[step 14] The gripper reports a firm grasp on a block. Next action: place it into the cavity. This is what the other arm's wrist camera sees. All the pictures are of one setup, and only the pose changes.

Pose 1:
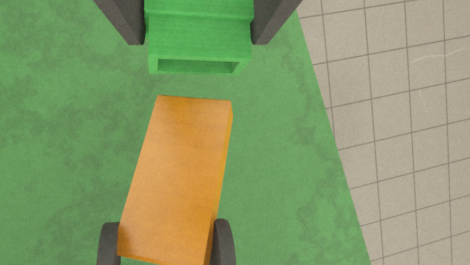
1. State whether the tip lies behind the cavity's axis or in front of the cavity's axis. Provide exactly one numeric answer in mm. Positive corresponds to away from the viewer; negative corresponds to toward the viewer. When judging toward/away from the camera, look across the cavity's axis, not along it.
+8.3

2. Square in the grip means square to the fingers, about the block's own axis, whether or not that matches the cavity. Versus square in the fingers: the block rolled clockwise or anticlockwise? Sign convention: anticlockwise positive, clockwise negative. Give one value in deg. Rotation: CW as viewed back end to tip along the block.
+17.5

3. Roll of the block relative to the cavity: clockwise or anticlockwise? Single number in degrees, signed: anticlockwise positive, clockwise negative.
+19.2

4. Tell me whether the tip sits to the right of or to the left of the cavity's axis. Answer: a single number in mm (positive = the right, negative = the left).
-0.6

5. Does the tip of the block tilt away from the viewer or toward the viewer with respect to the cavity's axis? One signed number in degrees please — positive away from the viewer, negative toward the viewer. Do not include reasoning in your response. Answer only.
+15.2

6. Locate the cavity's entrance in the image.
(197, 66)

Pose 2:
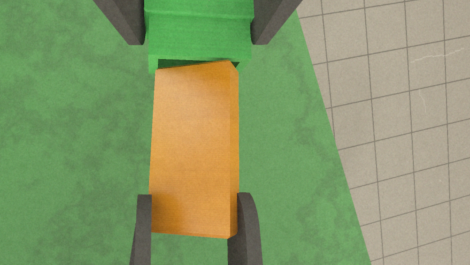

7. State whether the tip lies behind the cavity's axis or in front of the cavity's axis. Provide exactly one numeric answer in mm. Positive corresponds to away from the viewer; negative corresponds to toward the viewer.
+0.1

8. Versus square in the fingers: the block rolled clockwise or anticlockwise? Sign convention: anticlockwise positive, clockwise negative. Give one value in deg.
+29.1

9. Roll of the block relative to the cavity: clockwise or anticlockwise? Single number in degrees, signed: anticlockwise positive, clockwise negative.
+29.1

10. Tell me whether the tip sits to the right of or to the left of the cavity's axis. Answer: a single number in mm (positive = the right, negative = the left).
-0.1

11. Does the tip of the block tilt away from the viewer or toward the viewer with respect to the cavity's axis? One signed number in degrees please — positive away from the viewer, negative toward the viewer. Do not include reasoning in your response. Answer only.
+0.3

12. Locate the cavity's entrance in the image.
(197, 66)

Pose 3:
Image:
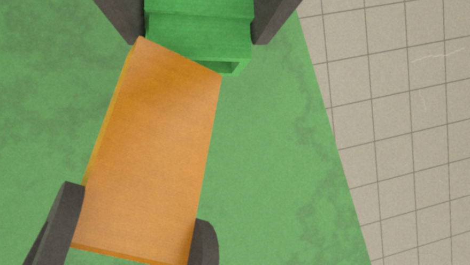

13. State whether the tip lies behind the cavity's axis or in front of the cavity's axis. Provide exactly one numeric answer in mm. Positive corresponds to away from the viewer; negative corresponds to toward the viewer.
-14.3

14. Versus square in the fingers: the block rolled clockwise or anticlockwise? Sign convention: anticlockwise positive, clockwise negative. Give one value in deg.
0.0

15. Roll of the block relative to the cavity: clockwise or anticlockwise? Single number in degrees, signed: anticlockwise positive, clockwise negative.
-18.9

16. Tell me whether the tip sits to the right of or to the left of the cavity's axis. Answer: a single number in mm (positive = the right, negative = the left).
-6.7

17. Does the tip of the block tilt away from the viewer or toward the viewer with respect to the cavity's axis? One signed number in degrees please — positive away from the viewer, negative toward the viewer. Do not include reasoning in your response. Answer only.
+14.3

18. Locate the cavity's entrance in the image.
(197, 66)

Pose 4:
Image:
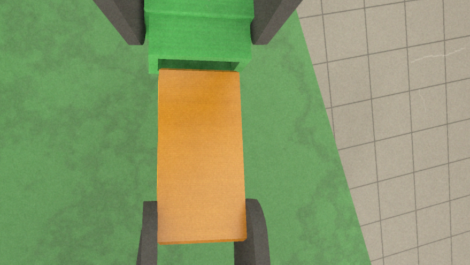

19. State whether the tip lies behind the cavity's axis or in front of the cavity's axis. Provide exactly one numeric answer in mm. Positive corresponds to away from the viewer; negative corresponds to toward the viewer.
0.0

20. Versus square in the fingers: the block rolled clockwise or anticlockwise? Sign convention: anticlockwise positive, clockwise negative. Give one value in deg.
0.0

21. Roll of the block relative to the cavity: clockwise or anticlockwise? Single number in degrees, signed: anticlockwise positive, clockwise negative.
0.0

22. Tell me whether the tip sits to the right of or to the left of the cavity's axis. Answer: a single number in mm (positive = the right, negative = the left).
0.0

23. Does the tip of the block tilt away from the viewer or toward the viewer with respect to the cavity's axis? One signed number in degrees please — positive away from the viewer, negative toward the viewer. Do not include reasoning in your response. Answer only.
0.0

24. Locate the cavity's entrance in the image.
(197, 66)

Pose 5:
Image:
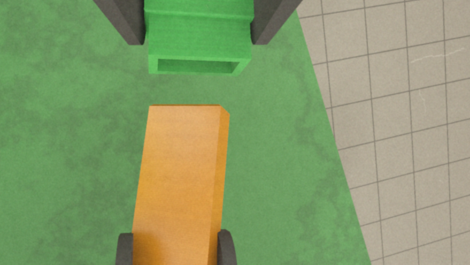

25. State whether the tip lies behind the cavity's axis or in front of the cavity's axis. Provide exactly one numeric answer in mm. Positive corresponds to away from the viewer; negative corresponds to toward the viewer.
+6.0

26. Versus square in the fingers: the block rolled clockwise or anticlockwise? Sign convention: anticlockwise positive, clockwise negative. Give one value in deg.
+29.1

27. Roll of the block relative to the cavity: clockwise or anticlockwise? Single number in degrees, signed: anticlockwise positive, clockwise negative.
+29.1

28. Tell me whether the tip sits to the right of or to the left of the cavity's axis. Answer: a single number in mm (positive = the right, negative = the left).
-2.7

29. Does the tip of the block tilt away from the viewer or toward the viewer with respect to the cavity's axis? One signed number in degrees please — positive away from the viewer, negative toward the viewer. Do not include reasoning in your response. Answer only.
+0.7

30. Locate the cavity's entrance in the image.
(197, 66)

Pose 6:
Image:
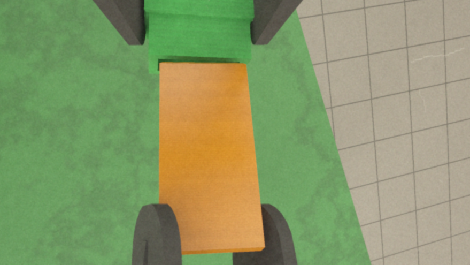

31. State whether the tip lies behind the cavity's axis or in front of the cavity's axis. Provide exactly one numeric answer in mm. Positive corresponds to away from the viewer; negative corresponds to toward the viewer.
-7.1

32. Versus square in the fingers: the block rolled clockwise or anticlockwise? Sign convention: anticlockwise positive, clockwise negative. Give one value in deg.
+21.5

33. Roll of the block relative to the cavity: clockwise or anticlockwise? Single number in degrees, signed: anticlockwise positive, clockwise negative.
+2.8

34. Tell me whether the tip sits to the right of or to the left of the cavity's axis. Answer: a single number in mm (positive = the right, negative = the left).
+1.4

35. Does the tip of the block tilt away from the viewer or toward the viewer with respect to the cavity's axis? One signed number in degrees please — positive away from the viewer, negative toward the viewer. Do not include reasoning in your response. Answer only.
+7.8

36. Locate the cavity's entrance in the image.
(197, 66)

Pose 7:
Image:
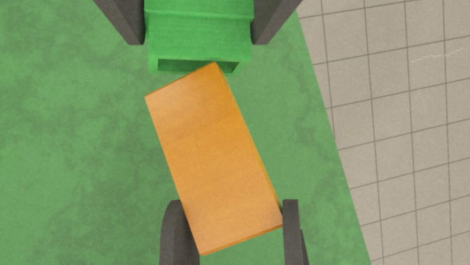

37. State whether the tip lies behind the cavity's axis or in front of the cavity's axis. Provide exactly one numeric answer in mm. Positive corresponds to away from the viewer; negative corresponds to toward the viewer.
+0.7

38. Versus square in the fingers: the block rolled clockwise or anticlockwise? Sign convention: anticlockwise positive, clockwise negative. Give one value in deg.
-0.4

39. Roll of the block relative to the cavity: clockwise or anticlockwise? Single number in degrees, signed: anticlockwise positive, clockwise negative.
+25.7

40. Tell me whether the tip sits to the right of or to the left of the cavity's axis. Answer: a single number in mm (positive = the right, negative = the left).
-4.7

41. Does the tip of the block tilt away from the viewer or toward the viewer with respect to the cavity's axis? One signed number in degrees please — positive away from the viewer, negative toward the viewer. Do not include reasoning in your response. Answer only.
+4.7

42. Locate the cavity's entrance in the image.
(197, 66)

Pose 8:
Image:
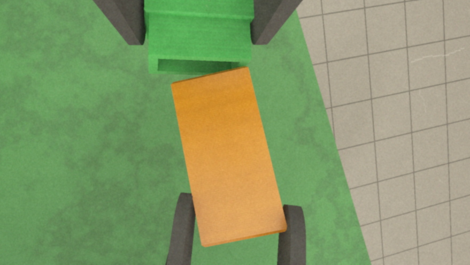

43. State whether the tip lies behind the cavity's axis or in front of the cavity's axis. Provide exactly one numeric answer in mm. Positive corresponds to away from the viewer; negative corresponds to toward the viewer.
+2.4

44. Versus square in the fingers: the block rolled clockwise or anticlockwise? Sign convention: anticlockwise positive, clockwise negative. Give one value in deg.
-0.6

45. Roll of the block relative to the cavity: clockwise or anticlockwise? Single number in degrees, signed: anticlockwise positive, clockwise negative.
+14.0

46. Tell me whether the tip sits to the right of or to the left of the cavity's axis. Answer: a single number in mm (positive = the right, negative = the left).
+4.1

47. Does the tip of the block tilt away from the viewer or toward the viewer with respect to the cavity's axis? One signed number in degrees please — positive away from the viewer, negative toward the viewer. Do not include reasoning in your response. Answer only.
-1.7

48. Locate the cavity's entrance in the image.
(197, 66)
